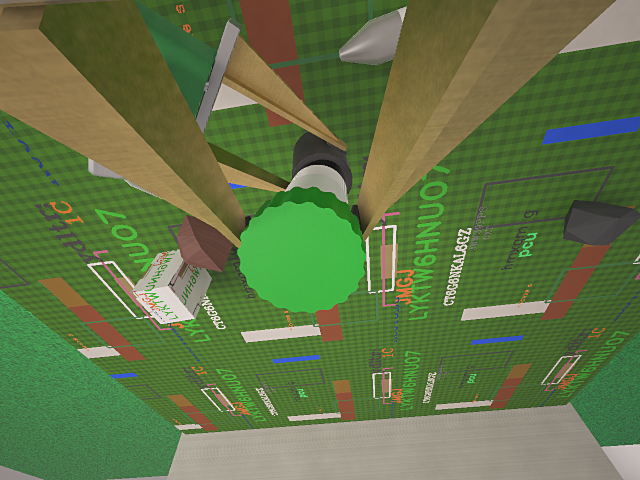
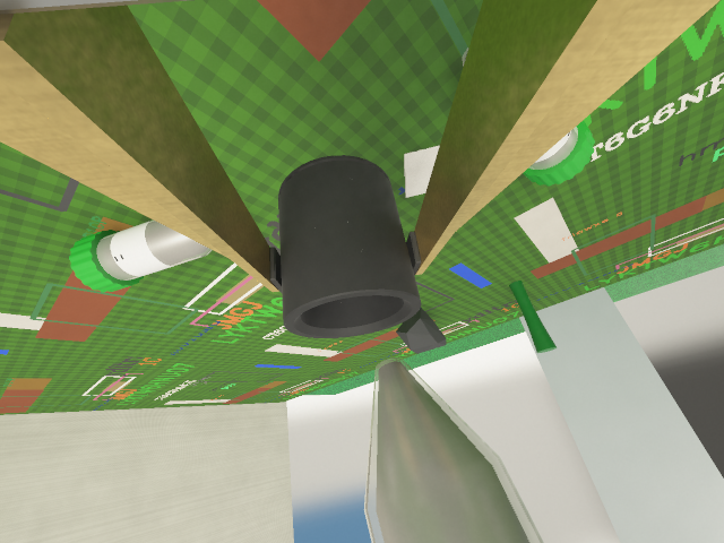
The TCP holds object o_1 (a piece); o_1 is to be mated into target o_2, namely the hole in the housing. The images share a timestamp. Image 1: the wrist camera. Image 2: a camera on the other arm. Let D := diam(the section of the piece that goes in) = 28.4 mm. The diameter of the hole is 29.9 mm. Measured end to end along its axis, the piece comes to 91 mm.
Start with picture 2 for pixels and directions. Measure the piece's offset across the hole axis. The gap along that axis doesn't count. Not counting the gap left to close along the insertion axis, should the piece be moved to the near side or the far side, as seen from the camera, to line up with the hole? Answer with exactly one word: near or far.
far
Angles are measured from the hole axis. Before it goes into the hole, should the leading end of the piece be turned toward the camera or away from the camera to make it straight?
toward
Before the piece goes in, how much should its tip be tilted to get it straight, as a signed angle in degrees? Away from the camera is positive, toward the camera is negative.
-13°
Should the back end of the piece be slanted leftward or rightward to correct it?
It should be slanted leftward.
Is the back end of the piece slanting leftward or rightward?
It slants rightward.
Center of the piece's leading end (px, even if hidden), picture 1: (321, 181)
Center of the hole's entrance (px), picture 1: (322, 183)
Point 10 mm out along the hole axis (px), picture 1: (323, 190)
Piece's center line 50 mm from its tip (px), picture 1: (313, 211)
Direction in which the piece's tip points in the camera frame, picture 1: [0.07, -0.44, 0.90]
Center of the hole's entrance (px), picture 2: (353, 319)
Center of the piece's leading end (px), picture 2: (388, 364)
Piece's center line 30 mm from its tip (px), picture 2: (442, 510)
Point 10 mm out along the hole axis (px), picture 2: (359, 354)
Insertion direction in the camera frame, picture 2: [-0.15, -0.89, 0.44]
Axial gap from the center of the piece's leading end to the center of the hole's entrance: 15 mm
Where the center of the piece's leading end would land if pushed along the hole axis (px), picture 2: (378, 308)
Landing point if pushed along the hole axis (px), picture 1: (320, 169)
